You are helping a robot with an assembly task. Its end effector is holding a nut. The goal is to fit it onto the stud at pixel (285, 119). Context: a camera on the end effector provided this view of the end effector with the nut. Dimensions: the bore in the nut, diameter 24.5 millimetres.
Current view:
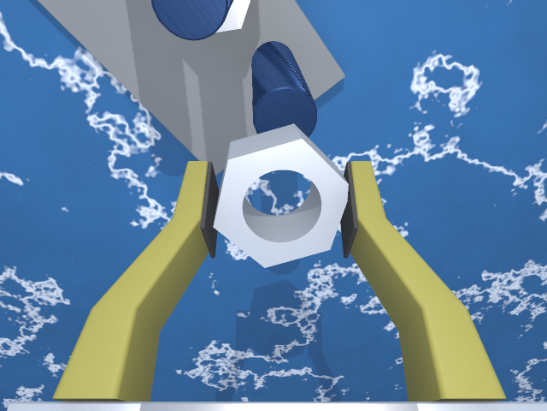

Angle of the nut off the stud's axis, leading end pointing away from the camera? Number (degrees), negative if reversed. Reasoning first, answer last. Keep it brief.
If it were straight, the nut would be seen about 30° from end-on
It's seen about 21° from end-on
Its back end leans 30 - 21 = 9° toward the camera, so its leading end points away from the camera
Final answer: 9
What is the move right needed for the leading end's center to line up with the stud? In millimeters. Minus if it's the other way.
6.9
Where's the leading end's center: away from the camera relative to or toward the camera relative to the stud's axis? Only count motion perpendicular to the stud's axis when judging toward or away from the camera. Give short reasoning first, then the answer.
Leading end at (277, 184), stud at (285, 119)
Gap along the axis ≈ 13.8 mm
Pushed straight on, it lands at (274, 166)
Its miss has a component of 44.8 px away from the camera
Scale that way ≈ 2.48 px/mm
Offset = 44.8 / 2.48 = 18.1 mm
Final answer: Away
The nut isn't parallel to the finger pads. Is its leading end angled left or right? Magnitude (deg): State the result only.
Left, 5 degrees
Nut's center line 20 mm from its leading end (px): (282, 207)
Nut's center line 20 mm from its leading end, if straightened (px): (280, 215)
